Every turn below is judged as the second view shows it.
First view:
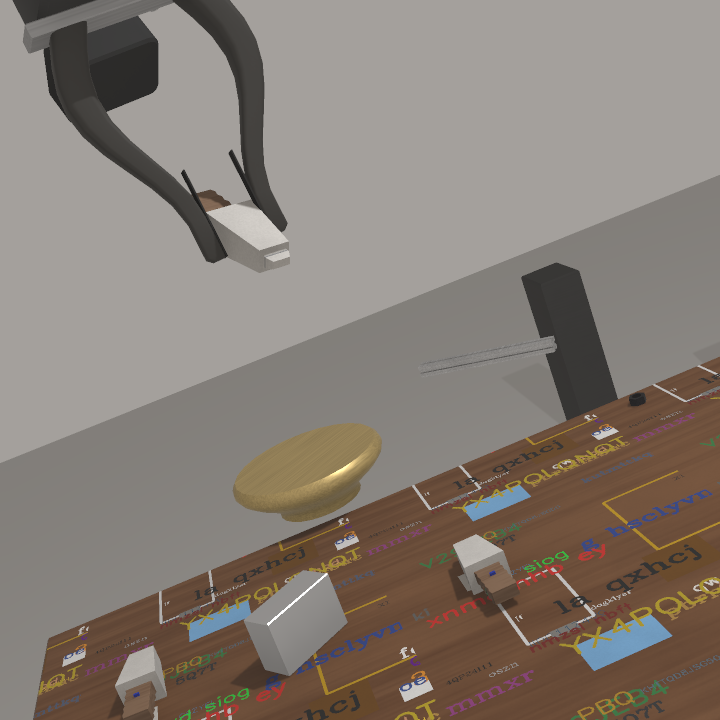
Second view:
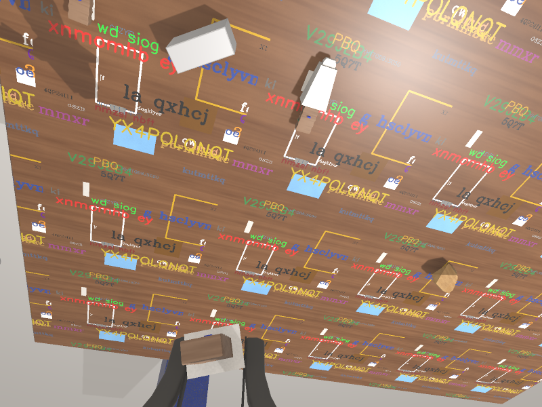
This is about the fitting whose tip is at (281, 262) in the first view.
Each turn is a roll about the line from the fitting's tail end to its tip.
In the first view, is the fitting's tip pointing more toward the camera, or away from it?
toward
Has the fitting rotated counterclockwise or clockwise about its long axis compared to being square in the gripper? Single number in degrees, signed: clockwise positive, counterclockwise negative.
-11
